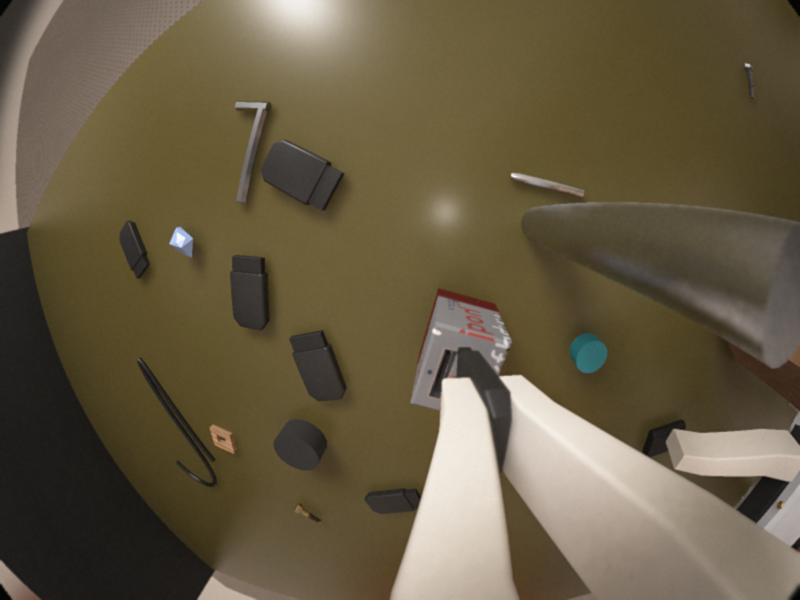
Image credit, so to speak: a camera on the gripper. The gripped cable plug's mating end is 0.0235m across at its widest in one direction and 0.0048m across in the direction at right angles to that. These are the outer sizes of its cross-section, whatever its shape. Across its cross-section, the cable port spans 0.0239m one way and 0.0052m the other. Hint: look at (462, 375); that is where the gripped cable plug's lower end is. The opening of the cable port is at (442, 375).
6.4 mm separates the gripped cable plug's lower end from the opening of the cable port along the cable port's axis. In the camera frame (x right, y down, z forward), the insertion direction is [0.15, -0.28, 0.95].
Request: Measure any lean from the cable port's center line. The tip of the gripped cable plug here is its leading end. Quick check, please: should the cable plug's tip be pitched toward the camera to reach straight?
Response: Yes
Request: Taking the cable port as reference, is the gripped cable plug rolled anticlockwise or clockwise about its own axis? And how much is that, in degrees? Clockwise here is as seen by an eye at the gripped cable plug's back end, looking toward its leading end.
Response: Anticlockwise, 14 degrees
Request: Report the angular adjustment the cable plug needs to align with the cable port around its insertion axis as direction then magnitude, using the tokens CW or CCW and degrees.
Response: CW 14
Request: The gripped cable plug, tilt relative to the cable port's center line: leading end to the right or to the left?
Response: Left
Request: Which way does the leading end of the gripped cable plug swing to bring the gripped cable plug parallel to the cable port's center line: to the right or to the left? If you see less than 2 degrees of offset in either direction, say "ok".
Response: Right
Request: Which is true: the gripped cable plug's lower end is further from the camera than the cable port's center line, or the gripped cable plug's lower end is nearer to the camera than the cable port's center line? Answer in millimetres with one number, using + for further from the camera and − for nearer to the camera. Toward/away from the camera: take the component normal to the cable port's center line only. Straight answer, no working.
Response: -3.4
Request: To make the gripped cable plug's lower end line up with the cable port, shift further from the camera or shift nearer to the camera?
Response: Further
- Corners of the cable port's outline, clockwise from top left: (444, 348), (457, 351), (440, 399), (428, 396)
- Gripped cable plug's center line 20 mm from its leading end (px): (473, 398)
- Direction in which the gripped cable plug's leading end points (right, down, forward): [0.00, -0.15, 0.99]
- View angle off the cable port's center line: 31 degrees
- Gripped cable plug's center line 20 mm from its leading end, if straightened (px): (464, 405)
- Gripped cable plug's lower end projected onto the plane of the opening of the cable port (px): (461, 367)
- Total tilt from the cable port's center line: 12 degrees
